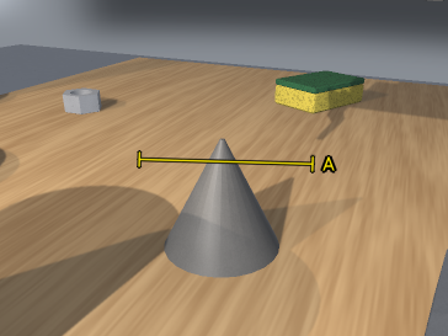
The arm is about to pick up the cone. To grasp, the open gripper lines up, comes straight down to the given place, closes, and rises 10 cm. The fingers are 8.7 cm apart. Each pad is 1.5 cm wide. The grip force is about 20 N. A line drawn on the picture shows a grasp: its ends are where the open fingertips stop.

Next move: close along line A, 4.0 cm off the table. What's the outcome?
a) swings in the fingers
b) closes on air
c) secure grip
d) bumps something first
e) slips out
e
